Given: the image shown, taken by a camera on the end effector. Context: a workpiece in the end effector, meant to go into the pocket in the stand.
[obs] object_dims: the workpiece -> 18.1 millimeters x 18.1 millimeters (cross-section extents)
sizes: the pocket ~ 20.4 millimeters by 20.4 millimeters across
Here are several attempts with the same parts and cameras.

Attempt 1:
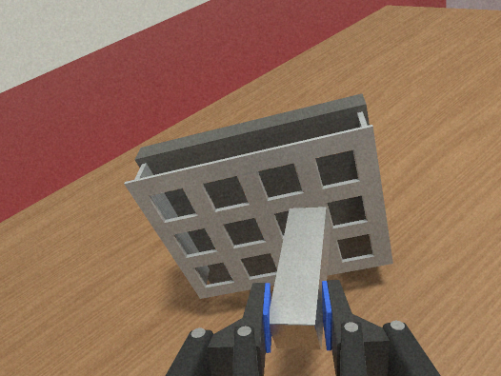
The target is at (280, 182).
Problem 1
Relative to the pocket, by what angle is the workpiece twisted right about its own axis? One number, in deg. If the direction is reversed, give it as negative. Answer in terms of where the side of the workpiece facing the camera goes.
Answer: 4
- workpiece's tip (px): (310, 220)
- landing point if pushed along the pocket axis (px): (307, 182)

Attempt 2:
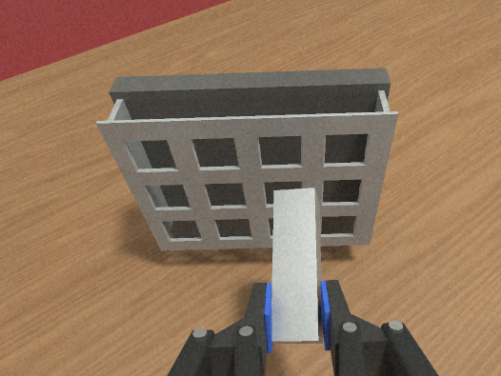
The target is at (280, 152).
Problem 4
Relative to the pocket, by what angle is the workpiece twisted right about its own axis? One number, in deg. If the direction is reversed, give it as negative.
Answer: -9
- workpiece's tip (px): (297, 196)
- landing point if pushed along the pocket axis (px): (296, 155)

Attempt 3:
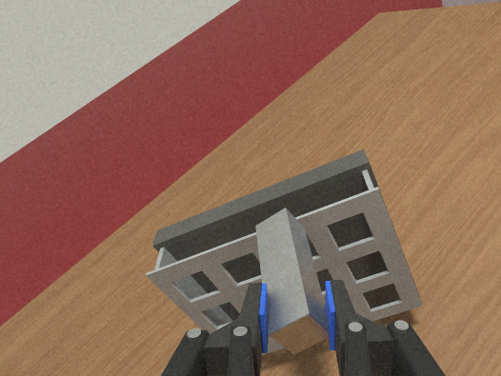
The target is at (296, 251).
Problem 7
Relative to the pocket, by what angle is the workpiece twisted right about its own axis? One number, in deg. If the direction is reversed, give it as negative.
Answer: -9
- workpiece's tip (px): (280, 227)
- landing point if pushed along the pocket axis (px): (279, 217)

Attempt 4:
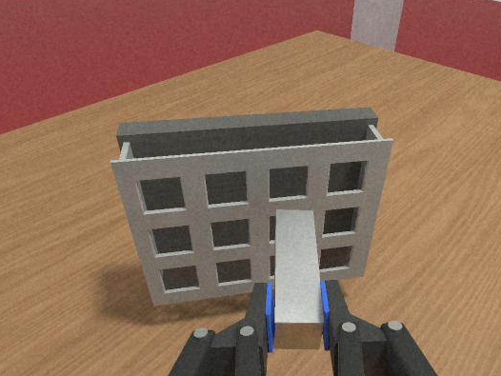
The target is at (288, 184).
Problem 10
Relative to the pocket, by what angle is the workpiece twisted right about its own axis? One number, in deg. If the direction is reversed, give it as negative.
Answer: 1
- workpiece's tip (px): (293, 223)
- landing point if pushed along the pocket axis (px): (286, 197)

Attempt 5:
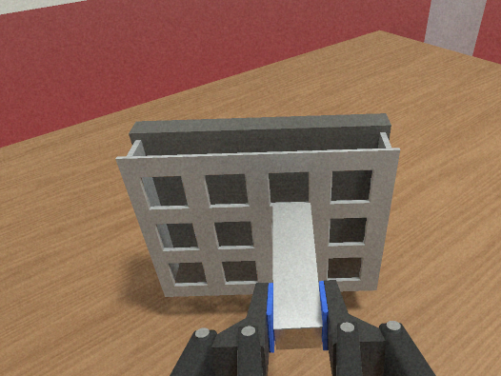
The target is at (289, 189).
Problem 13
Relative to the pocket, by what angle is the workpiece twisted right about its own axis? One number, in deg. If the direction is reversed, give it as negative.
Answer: 0
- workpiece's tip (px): (292, 215)
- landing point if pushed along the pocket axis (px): (291, 195)

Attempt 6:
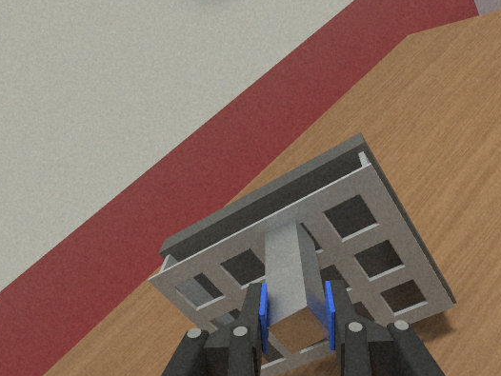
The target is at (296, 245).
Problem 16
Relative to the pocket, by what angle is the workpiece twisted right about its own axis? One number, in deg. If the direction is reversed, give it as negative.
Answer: -1
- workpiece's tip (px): (289, 237)
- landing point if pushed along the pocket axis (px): (289, 236)

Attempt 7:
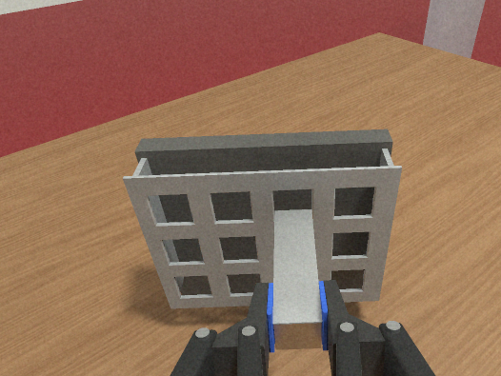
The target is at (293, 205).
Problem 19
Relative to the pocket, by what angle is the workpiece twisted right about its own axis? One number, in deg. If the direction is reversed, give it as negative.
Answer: 0
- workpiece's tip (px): (293, 223)
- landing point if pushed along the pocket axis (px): (293, 205)
